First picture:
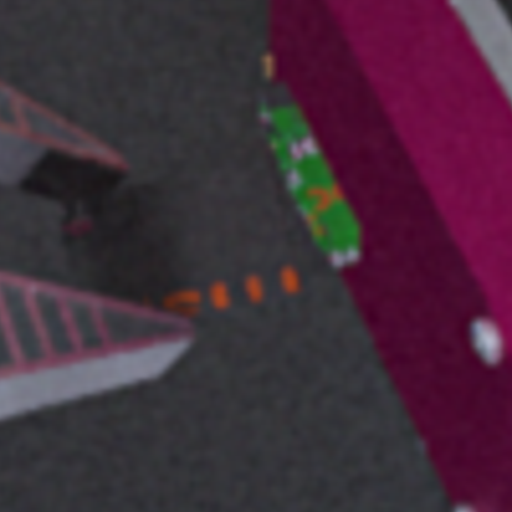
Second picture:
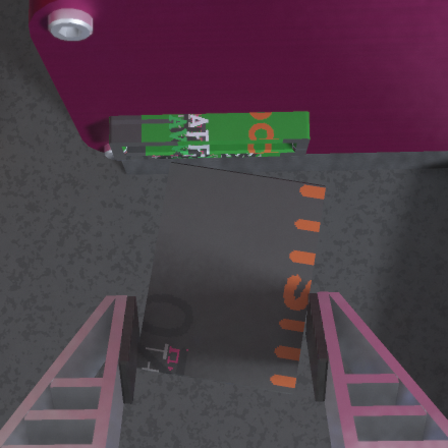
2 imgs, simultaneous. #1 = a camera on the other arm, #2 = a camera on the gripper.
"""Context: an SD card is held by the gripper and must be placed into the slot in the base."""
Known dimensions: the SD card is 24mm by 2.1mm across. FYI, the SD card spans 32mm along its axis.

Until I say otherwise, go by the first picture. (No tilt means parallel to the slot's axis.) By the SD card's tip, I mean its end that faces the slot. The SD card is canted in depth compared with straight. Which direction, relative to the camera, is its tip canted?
Toward the camera
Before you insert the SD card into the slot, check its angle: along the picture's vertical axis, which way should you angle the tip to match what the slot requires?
Up
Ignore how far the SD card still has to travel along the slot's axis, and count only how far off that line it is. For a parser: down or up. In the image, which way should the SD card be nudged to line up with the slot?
up
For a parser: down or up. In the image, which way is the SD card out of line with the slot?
down
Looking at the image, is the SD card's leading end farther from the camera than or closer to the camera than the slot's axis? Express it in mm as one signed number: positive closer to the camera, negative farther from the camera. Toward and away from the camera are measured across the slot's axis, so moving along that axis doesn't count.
+1.3
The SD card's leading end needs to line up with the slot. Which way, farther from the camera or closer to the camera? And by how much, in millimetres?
Farther, 1.3 mm
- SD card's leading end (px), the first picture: [286, 225]
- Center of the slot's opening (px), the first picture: [293, 177]
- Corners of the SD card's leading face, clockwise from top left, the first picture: [270, 156], [301, 289], [302, 297], [271, 164]
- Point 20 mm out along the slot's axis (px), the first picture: [163, 219]
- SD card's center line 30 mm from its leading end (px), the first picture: [81, 269]
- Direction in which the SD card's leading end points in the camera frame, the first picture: [0.97, -0.18, 0.15]
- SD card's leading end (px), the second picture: [247, 174]
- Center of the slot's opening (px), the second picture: [209, 149]
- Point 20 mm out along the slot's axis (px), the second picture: [211, 279]
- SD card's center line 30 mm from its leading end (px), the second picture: [216, 368]
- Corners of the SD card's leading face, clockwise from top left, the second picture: [170, 161], [326, 185], [324, 188], [171, 164]
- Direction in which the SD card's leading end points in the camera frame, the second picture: [0.17, -0.98, 0.10]
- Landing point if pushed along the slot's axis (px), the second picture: [247, 154]
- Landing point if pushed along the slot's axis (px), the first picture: [307, 217]
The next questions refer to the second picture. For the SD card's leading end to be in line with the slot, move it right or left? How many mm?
Left, 5.8 mm
